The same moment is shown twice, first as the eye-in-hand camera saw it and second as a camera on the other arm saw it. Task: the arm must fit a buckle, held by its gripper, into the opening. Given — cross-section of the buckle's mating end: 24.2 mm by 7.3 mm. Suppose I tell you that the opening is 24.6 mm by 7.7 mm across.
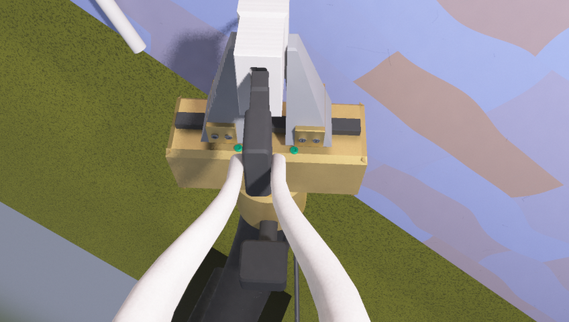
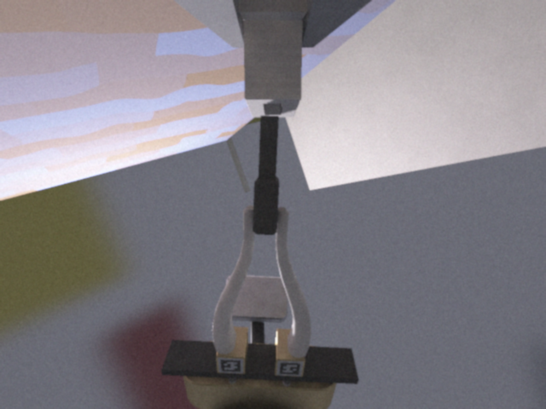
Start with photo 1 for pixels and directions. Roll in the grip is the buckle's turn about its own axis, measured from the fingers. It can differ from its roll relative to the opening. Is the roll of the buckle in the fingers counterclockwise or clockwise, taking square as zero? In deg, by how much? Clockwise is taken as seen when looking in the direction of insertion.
0°
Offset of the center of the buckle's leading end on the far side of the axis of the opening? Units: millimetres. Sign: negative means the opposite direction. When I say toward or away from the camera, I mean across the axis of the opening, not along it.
-2.0
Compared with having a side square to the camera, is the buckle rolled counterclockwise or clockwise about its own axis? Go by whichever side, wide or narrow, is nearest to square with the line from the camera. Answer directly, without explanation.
counterclockwise
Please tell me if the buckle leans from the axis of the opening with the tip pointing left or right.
left
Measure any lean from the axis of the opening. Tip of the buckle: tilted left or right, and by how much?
Left by 2°
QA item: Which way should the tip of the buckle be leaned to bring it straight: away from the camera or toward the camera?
The tip should be leaned 3° toward the camera.
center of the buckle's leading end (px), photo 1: (261, 90)
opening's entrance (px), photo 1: (259, 88)
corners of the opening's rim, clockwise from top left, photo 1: (249, 66), (267, 67), (268, 107), (251, 106)
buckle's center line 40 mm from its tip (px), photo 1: (258, 159)
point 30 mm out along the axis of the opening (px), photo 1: (253, 139)
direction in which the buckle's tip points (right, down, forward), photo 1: [0.00, -0.76, 0.65]
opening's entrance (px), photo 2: (272, 109)
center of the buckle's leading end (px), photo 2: (270, 118)
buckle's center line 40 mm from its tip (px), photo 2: (266, 210)
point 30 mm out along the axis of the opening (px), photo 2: (272, 181)
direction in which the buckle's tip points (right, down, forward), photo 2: [0.05, -0.98, -0.18]
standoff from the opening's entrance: 3.4 mm
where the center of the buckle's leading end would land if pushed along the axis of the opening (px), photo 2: (270, 110)
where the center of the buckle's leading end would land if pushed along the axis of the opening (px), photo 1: (261, 85)
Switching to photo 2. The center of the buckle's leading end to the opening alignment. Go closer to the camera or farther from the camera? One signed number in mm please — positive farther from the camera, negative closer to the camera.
-1.9
